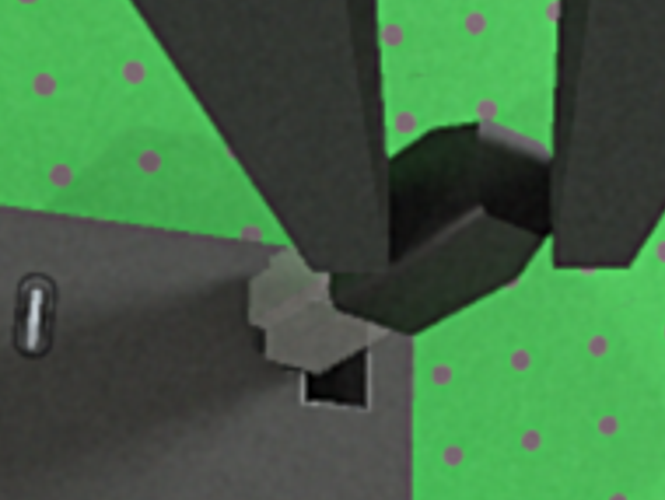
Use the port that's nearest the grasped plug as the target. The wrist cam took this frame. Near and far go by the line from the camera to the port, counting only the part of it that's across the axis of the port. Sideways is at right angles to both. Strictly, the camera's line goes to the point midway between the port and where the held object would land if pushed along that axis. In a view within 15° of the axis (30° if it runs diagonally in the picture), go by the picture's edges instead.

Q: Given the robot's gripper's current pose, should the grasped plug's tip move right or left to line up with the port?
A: right
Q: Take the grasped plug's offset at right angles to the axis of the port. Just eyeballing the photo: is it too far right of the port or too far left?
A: It's too far left.
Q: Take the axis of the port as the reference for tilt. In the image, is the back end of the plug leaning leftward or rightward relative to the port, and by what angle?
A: Rightward, 19°
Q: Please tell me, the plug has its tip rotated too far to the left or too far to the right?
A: Too far to the left.
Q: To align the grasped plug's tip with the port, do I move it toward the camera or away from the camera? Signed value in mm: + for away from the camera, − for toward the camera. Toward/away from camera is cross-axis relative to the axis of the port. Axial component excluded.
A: -1
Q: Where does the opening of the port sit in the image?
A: (336, 354)
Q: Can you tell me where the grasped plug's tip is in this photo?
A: (291, 317)
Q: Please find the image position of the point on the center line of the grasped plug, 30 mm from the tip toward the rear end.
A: (468, 208)
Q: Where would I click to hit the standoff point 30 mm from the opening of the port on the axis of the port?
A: (415, 222)
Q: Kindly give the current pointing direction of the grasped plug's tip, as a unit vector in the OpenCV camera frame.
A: [-0.60, 0.28, 0.75]
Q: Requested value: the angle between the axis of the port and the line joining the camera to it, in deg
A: 28 degrees
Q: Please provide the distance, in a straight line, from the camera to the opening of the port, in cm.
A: 18.8 cm
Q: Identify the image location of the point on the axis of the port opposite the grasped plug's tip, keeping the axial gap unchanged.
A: (339, 349)
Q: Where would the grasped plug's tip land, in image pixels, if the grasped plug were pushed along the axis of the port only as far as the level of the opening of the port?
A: (289, 322)
